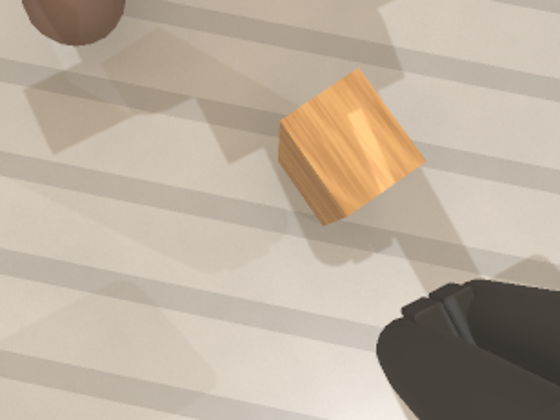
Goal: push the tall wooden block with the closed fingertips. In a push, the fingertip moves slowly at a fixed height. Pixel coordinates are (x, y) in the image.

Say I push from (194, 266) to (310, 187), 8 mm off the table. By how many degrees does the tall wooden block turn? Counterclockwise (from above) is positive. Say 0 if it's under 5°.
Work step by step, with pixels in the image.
In the image, it goes mostly right.
The center of mass is at (337, 161). Projected to the push's height, it's at (329, 171).
The push's line passes through the center of mass.
Pushing right, through the center of mass, slides it with almost no turn.
Answer: 0
